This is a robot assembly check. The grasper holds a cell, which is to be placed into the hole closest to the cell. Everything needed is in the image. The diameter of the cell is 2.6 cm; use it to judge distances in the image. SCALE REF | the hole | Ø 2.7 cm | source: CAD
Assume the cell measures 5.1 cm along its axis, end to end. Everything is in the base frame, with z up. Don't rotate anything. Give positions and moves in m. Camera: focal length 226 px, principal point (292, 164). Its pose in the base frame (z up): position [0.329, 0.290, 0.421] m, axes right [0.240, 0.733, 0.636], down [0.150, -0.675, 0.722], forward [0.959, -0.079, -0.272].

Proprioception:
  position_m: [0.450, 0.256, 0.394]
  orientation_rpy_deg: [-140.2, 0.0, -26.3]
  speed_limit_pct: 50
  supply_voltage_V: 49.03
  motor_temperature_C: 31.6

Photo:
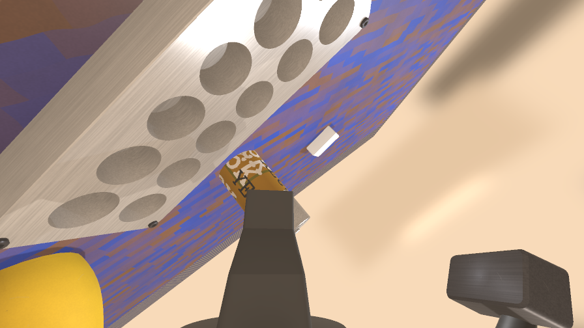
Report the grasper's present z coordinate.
0.394 m
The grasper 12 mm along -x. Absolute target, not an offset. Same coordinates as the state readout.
[0.438, 0.256, 0.394]
